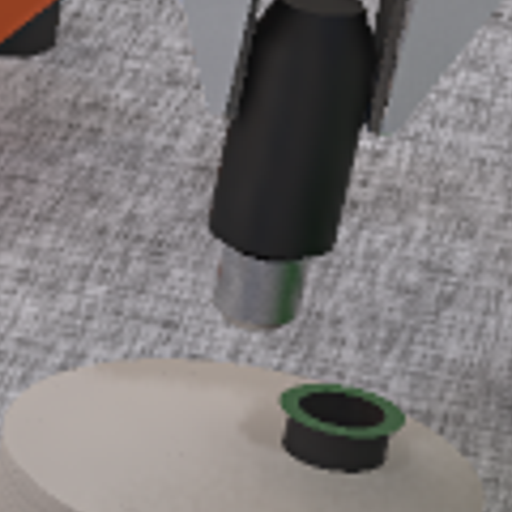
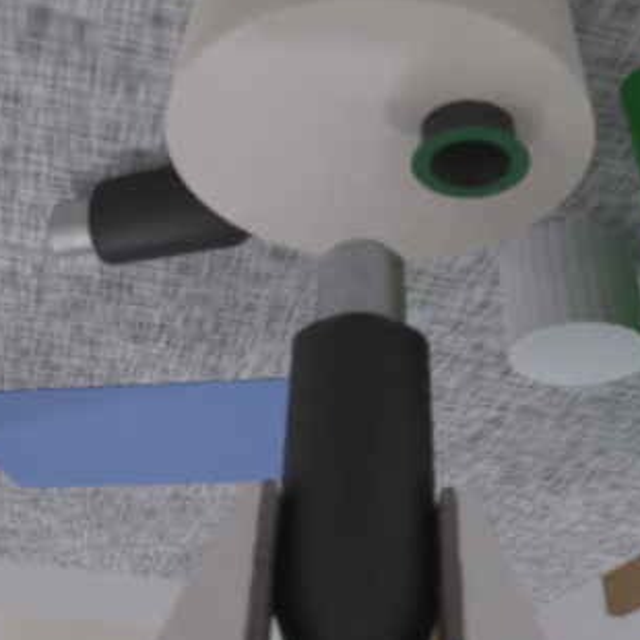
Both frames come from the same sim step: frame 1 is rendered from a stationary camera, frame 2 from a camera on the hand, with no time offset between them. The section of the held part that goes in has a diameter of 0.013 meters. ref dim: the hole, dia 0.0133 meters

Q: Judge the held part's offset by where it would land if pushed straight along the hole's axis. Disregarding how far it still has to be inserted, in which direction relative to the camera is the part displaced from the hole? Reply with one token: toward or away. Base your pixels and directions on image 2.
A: away
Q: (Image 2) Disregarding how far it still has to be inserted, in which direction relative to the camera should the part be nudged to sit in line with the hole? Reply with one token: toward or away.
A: toward
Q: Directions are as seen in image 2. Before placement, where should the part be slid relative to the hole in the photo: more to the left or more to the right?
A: It should be slid more to the right.
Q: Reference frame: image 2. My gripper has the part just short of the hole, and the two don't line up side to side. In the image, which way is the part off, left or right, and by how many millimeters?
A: Left, 17 mm
